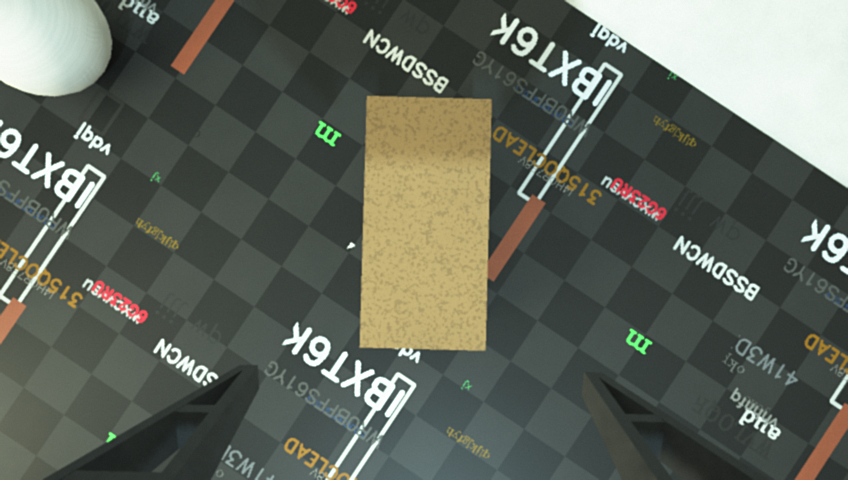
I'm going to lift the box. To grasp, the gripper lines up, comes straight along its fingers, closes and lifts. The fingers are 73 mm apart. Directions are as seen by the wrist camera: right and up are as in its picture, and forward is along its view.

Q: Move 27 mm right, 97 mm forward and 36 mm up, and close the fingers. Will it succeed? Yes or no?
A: No

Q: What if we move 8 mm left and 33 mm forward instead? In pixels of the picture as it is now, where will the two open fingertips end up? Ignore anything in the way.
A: (265, 347) and (519, 352)

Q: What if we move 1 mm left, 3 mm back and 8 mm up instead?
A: (247, 344) and (580, 351)

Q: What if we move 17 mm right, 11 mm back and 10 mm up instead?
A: (326, 341) and (684, 349)

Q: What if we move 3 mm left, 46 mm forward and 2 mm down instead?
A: (294, 345) and (529, 350)

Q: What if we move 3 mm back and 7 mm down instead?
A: (255, 410) and (586, 417)

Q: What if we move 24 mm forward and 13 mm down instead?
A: (286, 401) and (556, 407)
